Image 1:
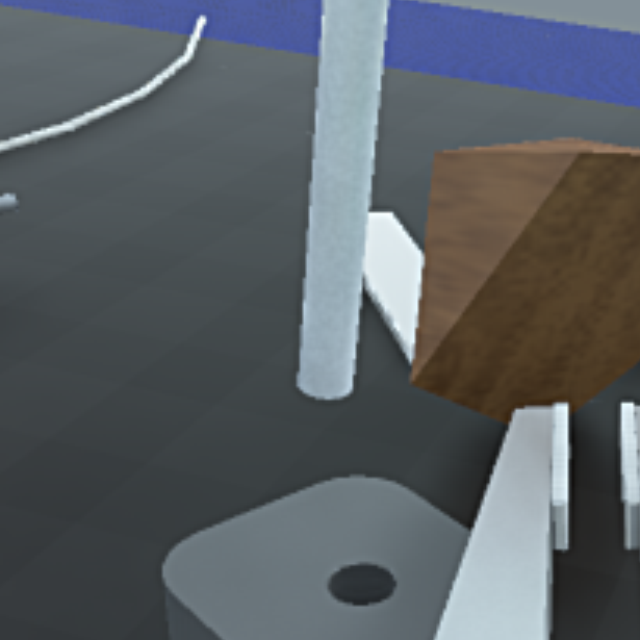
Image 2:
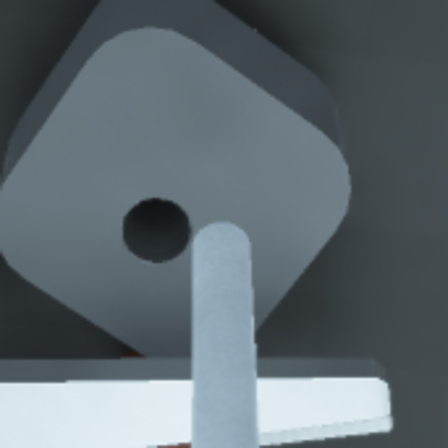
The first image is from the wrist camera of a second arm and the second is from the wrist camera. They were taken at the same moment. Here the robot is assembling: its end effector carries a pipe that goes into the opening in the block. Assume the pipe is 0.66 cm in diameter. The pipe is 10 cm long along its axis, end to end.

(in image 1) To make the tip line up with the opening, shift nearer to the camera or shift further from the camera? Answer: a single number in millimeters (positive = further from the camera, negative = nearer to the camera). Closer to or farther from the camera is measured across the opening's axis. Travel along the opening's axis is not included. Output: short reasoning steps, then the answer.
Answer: Image 1: tip at (325, 385), opening at (362, 582)
Image 2: tip at (221, 248), opening at (156, 231)
Let g be the gap along the axis, d the offset away from image 1's camera, and s the offset to the right in image 1
s ≈ -4.3 mm
In image 1 it looks 24.3 mm out along the axis: 0.79 g + 0.61 d + 0.01 s = 24.3
In image 2 it looks 7.4 mm across the axis (right is positive): 0.93 d + 0.37 s = 7.4
Solving: g = 23.3 mm, d = 9.7 mm
Answer: -9.7

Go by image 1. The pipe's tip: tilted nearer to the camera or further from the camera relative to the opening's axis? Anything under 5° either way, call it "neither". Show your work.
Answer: Tip at (325, 385)
30 mm back along its center line: (344, 149)
If it were straight, that would be at (320, 145)
The difference has a component of 2.1 px nearer to the camera
At about 2.73 px/mm, that's 2.1 / 2.73 = 0.8 mm
Its rear end leans asin(0.8 / 30) = 2° that way, so its tip points further from the camera
Answer: neither

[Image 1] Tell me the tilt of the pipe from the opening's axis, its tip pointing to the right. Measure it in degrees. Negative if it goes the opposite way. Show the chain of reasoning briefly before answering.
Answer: Tip at (325, 385)
30 mm back along its center line: (344, 149)
If it were straight, that would be at (320, 145)
The difference has a component of 23.3 px to the right
At about 9.26 px/mm, that's 23.3 / 9.26 = 2.5 mm
Its rear end leans asin(2.5 / 30) = 5° that way, so its tip points to the left
Answer: -5
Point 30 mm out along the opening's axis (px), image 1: (362, 373)
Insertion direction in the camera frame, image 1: [-0.09, 0.86, 0.50]
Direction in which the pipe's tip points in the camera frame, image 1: [-0.17, 0.84, 0.51]
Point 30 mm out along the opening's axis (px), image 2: (151, 330)
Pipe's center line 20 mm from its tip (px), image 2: (223, 336)
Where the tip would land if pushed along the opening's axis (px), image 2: (219, 176)
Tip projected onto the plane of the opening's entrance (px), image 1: (328, 539)
